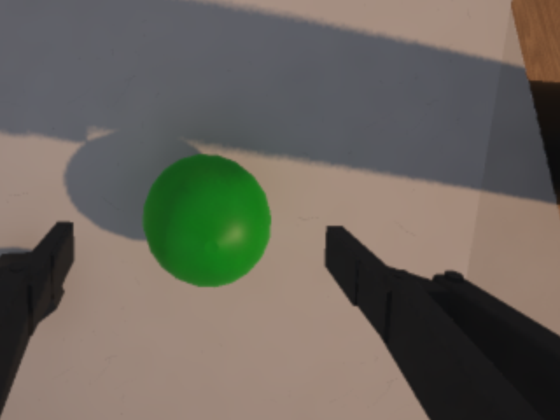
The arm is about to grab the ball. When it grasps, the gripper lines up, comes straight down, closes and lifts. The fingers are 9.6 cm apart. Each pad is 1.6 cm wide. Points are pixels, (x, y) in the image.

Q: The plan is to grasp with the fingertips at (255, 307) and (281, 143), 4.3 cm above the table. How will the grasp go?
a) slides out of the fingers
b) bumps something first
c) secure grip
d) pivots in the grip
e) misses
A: a
